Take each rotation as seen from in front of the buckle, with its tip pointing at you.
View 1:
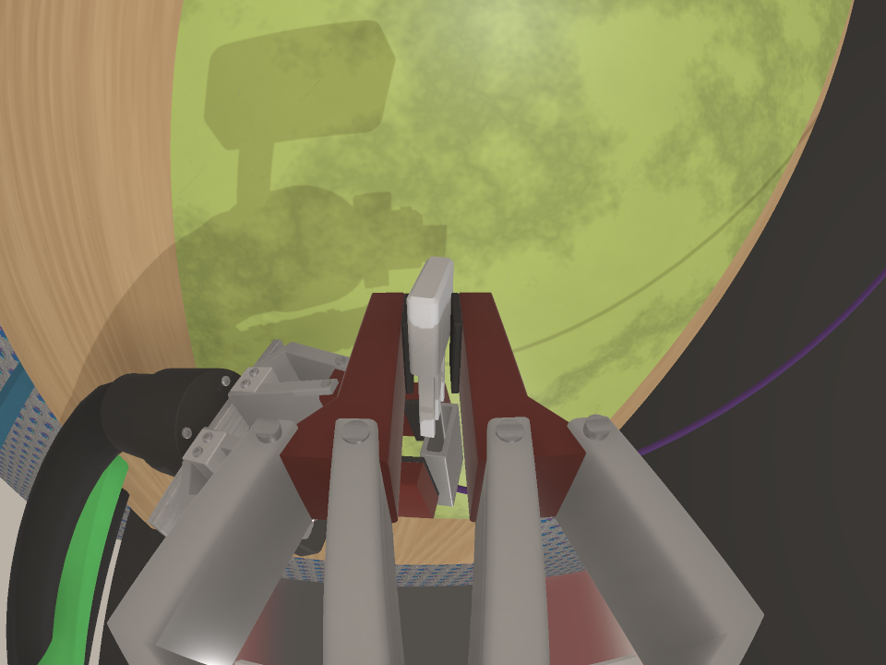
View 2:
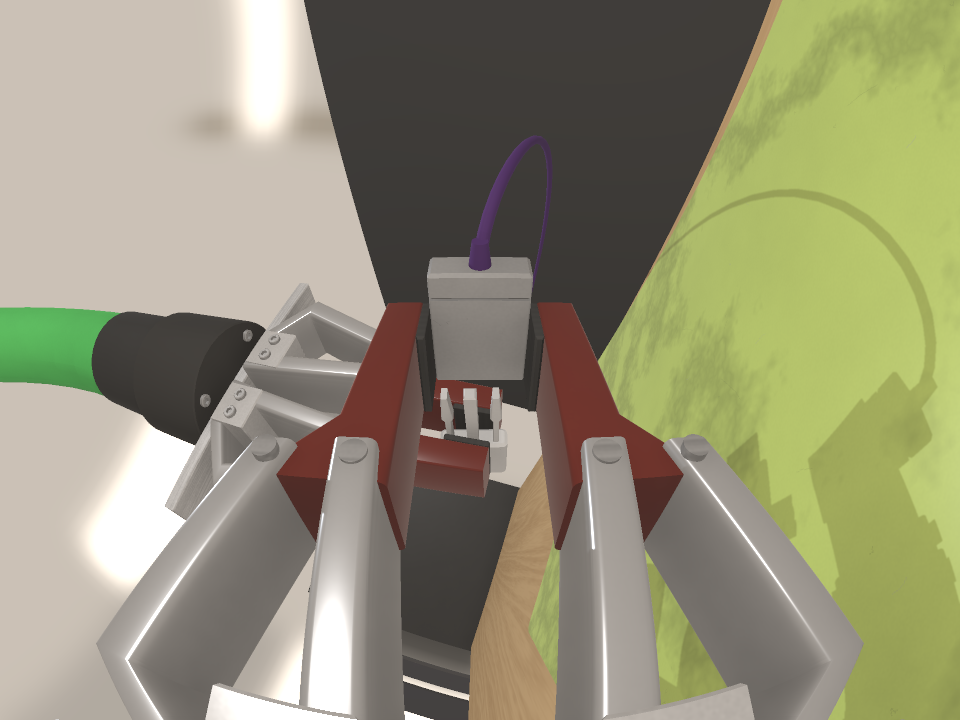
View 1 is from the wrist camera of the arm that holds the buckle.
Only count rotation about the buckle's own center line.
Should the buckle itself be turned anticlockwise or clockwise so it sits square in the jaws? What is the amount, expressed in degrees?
12° clockwise
